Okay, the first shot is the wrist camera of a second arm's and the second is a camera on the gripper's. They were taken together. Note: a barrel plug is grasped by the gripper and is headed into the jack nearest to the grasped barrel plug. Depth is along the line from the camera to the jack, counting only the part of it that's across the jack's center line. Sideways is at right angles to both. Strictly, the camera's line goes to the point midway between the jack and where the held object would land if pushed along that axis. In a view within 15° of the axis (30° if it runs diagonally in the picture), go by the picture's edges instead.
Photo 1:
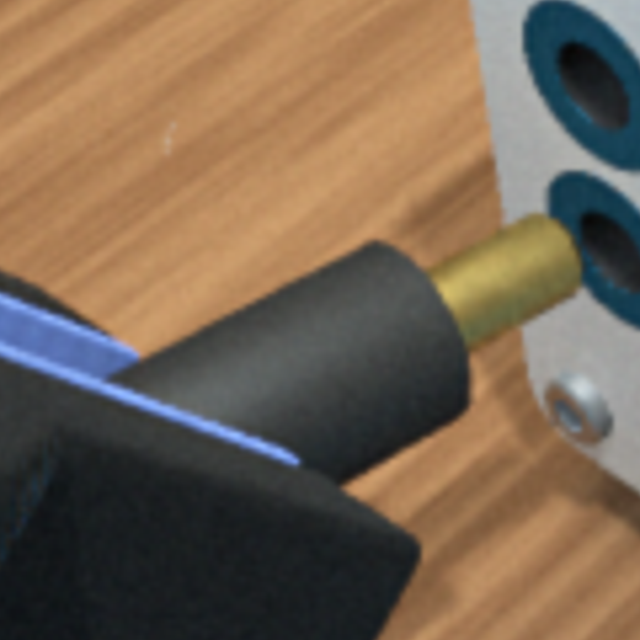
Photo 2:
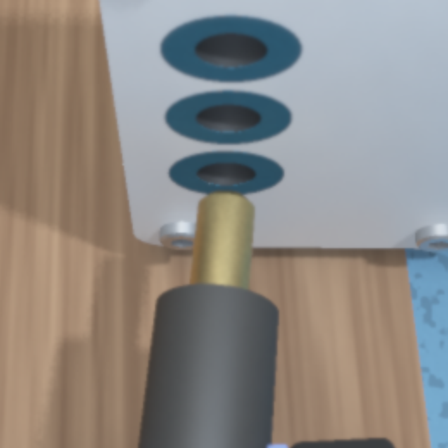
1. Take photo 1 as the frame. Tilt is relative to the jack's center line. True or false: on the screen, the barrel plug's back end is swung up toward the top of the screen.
True
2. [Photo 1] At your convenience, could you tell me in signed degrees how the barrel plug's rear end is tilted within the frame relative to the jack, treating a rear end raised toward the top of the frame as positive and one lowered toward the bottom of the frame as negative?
+8°
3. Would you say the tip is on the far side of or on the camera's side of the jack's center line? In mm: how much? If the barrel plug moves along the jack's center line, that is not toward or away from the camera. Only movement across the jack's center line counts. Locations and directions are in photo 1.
2.5 mm to the camera's side
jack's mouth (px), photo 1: (613, 252)
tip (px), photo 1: (562, 249)
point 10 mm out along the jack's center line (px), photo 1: (493, 345)
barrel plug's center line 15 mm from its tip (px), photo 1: (353, 363)
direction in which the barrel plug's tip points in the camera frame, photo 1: [0.75, -0.36, 0.56]
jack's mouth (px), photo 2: (226, 173)
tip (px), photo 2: (227, 199)
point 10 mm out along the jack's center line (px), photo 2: (225, 272)
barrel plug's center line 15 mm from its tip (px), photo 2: (213, 353)
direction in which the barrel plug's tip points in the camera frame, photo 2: [0.08, -0.78, 0.62]
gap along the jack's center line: 4.0 mm
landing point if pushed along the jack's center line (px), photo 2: (227, 161)
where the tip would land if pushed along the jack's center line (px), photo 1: (609, 212)
